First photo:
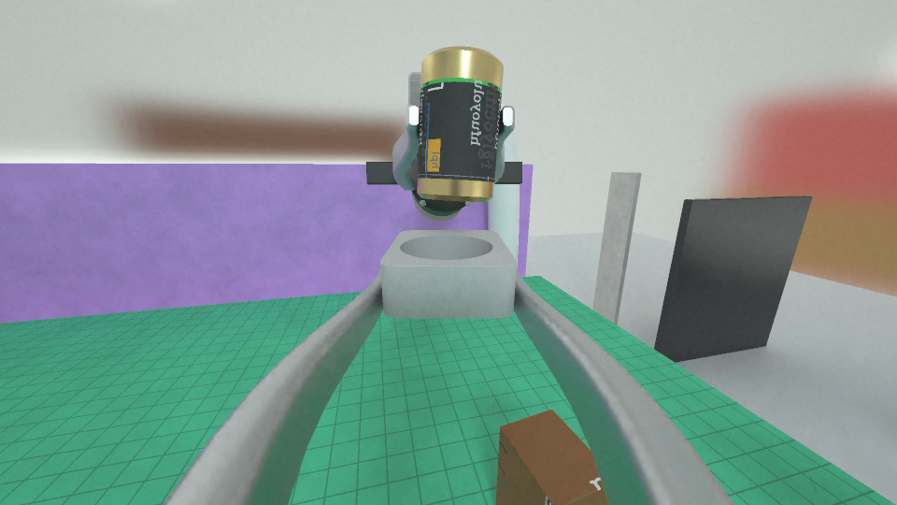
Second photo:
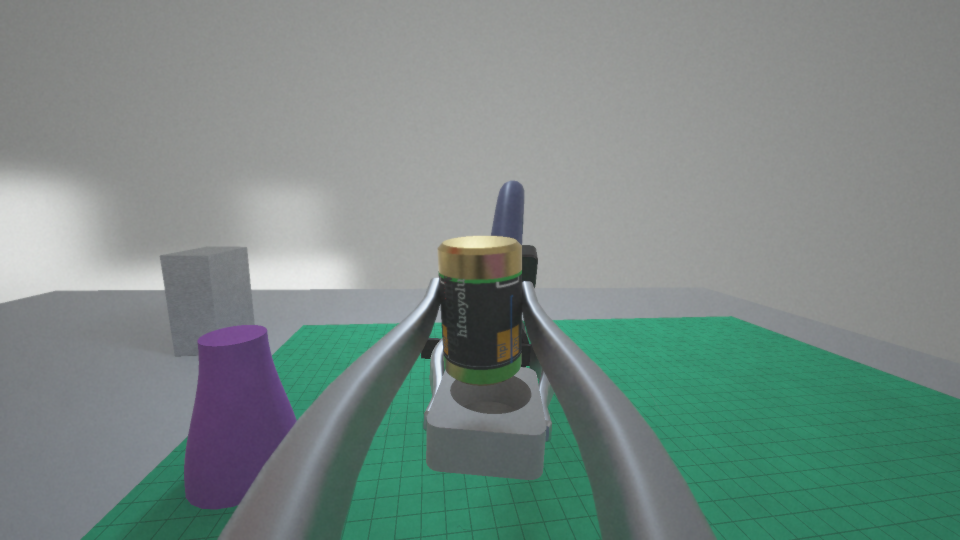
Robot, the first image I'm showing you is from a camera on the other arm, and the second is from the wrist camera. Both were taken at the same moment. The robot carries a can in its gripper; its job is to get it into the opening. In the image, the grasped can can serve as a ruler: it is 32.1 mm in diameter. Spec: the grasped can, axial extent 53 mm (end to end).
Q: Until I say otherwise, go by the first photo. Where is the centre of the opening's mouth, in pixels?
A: (446, 245)

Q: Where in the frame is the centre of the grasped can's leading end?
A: (454, 199)

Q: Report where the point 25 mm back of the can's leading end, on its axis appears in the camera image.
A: (458, 137)

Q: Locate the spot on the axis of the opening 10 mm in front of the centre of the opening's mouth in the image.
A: (446, 221)

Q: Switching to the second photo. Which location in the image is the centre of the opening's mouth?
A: (490, 389)

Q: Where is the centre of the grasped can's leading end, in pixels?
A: (482, 366)

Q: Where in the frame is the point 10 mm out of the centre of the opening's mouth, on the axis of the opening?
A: (491, 369)

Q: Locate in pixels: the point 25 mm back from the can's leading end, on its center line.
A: (481, 310)

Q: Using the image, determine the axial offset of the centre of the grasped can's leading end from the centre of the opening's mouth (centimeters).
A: 1.7 cm

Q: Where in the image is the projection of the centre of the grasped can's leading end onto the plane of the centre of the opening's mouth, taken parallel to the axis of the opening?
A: (481, 403)

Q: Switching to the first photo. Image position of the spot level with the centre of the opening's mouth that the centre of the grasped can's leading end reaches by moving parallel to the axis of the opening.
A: (454, 238)

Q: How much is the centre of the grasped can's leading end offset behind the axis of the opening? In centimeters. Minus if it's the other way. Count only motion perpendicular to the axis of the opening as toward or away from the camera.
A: +1.2

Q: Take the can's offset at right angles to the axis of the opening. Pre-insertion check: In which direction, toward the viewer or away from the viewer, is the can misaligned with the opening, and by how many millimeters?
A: Away from the viewer, 12 mm

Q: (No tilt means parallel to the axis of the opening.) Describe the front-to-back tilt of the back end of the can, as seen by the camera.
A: Leaning away from the camera

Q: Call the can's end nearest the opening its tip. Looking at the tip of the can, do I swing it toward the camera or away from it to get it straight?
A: Away

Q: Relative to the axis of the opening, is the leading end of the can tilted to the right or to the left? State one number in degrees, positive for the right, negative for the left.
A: -3

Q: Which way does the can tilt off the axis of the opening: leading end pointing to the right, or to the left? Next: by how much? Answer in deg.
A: left, 3°
